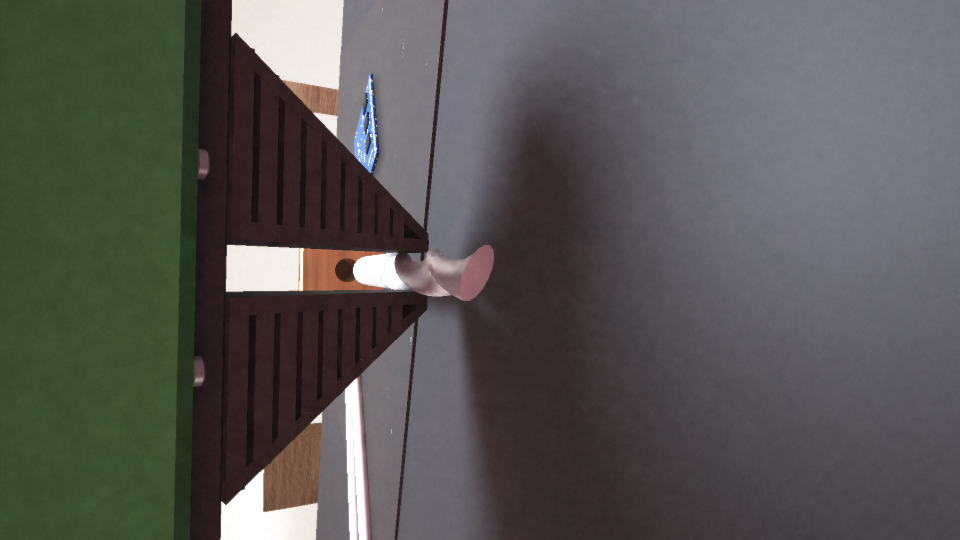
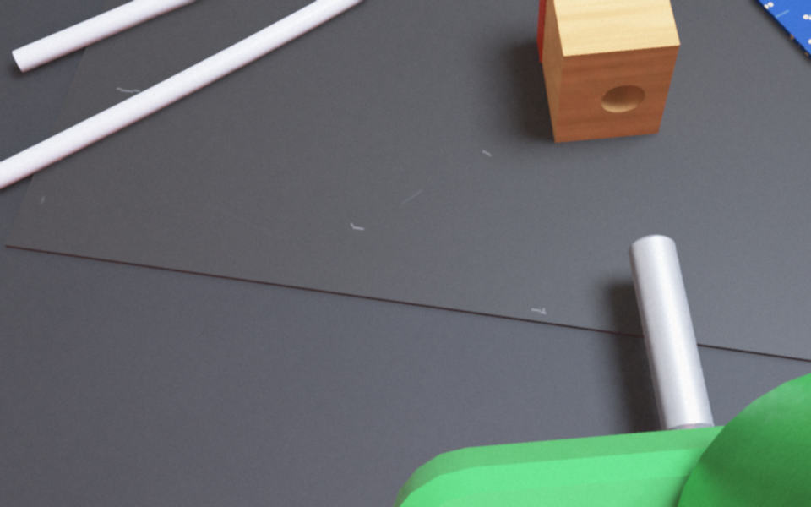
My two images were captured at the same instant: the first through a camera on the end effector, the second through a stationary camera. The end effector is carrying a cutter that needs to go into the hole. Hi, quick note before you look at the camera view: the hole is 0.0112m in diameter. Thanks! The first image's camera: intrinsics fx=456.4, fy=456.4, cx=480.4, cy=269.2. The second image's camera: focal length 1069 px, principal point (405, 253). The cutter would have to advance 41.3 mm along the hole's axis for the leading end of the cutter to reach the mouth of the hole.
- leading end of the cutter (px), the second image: (650, 244)
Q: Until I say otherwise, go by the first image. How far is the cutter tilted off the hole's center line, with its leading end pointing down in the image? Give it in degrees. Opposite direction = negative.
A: 0
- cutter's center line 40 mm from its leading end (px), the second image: (682, 403)
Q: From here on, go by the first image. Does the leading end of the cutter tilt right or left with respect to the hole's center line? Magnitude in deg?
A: 0°
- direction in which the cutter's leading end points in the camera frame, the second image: [-0.07, -0.87, 0.48]
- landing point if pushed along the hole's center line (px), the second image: (621, 103)
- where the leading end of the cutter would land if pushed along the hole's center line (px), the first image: (351, 270)
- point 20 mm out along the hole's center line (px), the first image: (354, 270)
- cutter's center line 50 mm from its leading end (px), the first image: (399, 271)
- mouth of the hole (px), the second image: (622, 98)
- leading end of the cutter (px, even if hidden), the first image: (367, 270)
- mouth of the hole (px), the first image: (347, 270)
